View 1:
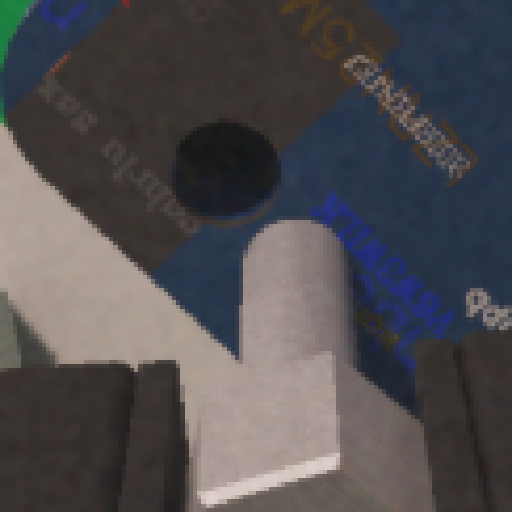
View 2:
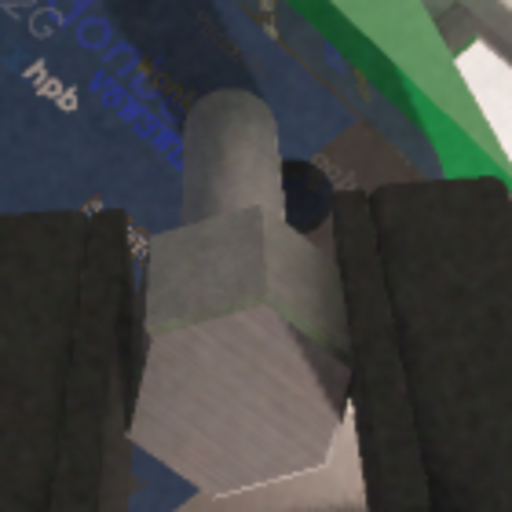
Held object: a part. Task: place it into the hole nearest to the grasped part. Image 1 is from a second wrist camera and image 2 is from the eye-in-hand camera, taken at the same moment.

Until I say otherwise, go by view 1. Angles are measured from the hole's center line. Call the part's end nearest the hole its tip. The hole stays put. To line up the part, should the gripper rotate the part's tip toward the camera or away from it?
Rotate the tip 4° away from the camera.

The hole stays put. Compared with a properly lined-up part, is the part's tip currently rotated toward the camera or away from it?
The tip is rotated 4° toward the camera.

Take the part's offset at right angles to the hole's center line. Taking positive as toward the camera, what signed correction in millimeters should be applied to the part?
+7 mm

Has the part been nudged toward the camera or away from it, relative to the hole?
Away from it

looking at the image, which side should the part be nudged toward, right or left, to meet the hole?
left
